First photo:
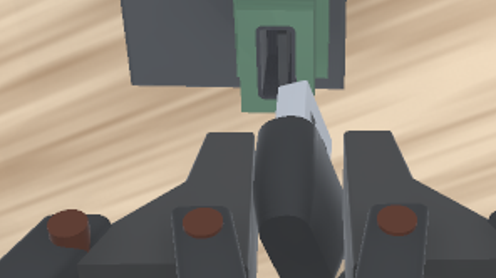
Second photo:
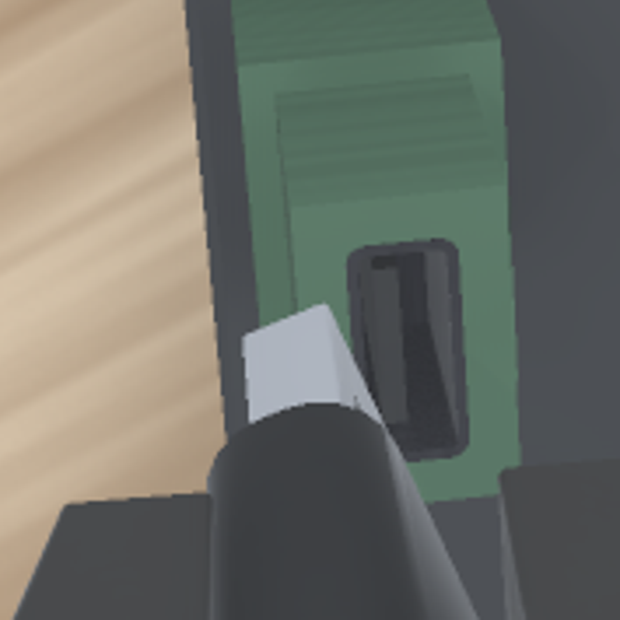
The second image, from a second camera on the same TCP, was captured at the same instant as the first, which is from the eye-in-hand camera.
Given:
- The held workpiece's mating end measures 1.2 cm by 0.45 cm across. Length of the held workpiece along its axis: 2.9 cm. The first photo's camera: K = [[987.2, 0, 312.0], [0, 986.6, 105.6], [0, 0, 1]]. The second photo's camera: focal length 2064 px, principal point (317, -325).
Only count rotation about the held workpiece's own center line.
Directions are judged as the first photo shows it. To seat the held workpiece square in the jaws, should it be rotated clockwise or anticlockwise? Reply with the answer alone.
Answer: clockwise
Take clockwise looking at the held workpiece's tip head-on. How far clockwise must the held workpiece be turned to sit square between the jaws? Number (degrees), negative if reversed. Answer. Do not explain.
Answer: -18.4
